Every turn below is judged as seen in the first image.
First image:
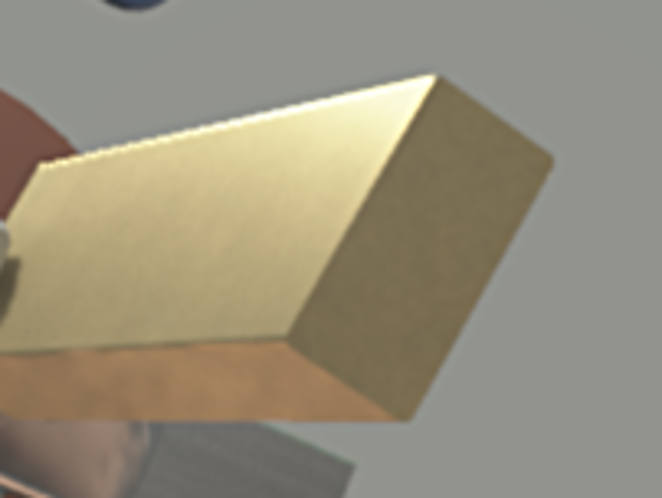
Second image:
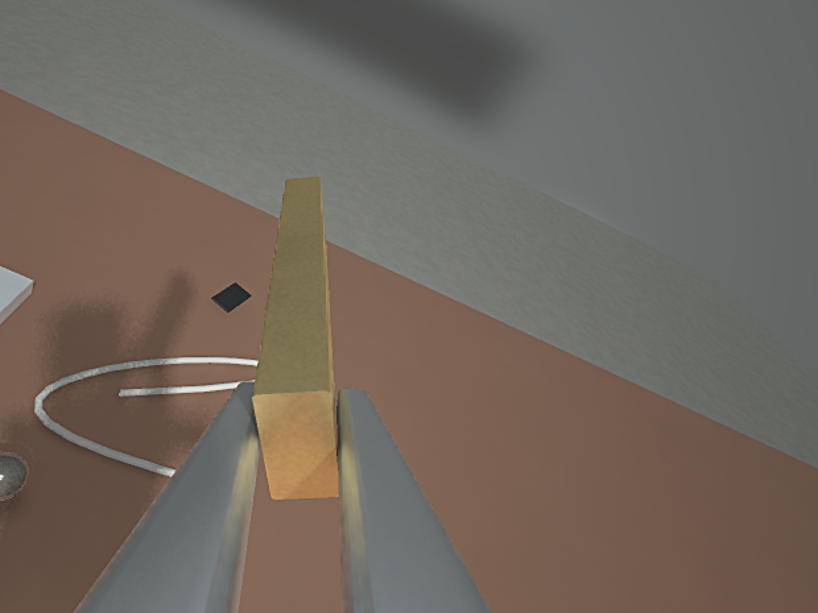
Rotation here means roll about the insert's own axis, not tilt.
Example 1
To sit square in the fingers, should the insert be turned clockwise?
no
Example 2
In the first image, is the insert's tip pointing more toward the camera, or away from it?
toward
